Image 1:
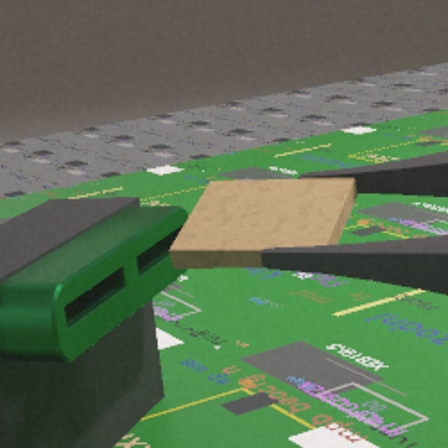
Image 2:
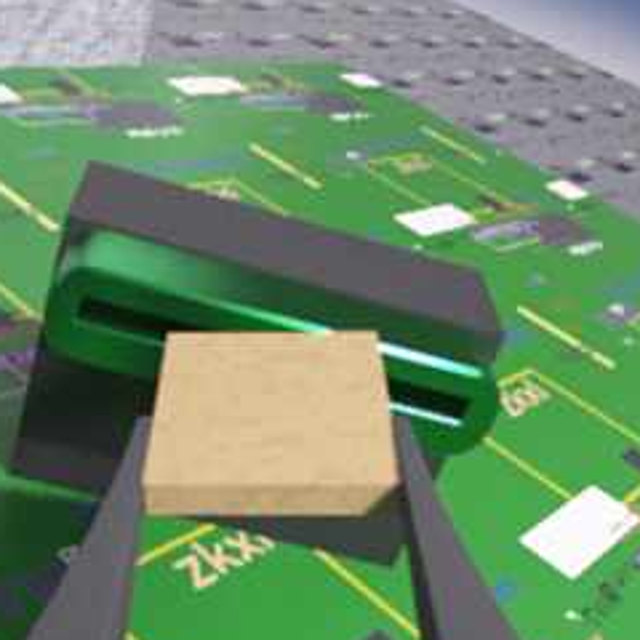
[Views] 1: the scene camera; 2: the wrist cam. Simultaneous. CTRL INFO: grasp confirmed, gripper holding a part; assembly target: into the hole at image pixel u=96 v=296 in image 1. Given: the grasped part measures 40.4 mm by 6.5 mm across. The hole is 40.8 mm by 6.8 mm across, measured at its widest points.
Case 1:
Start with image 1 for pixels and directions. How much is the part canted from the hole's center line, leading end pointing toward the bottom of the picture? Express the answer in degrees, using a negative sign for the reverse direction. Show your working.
Leading end at (192, 223)
30 mm back along its center line: (284, 221)
If it were straight, that would be at (284, 221)
The difference has a component of 0.0 px toward the bottom of the picture
At about 3.31 px/mm, that's 0.0 / 3.31 = 0.0 mm
Its tail end leans asin(0.0 / 30) = 0° that way
So: 0
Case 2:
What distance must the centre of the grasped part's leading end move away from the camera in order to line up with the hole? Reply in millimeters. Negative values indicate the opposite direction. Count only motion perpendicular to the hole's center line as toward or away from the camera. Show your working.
Image 1: leading end at (192, 223), hole at (96, 296)
Image 2: leading end at (272, 346), hole at (166, 332)
Let g be the gap along the axis, d the offset away from image 1's camera, and s the offset downward in image 1
s ≈ -22.5 mm
In image 1 it looks 29.1 mm out along the axis: 0.89 g + 0.45 d + 0.01 s = 29.1
In image 2 it looks 21.0 mm across the axis (right is positive): 0.93 d - 0.37 s = 21.0
Solving: g = 26.1 mm, d = 13.6 mm
So: -13.6
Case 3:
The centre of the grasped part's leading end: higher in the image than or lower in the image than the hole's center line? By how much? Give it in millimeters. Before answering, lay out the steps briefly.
Leading end at (192, 223), hole at (96, 296)
Gap along the axis ≈ 26.1 mm
Pushed straight in, it lands at (116, 224)
Its miss has a component of 72.0 px toward the top of the picture
Scale that way ≈ 3.21 px/mm
Offset = 72.0 / 3.21 = 22.4 mm
So: 22.4 mm higher
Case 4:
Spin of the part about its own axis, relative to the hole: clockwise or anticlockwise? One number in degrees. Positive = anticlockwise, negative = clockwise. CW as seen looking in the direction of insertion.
17
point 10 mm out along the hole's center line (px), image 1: (126, 296)
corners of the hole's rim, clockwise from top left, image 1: (64, 307), (123, 266), (126, 286), (68, 329)
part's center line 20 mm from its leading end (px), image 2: (272, 401)
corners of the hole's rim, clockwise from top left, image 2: (80, 295), (257, 342), (249, 367), (73, 321)
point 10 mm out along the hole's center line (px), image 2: (162, 354)
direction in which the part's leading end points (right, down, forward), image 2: [0.02, -0.51, 0.86]
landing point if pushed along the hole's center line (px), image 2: (272, 286)
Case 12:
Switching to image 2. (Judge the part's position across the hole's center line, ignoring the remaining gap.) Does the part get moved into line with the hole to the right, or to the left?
left
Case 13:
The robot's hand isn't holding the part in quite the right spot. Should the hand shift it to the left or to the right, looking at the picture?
It should shift it to the left.
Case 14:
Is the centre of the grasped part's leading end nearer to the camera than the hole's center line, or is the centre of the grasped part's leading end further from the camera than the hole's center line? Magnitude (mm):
13.7 mm nearer
